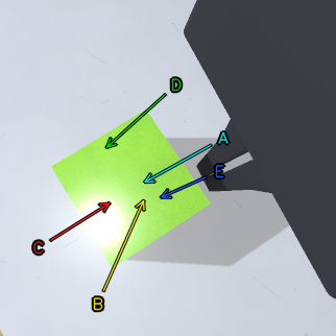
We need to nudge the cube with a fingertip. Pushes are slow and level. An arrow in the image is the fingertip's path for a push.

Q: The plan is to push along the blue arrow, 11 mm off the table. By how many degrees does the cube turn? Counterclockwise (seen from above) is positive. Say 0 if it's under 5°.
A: -9
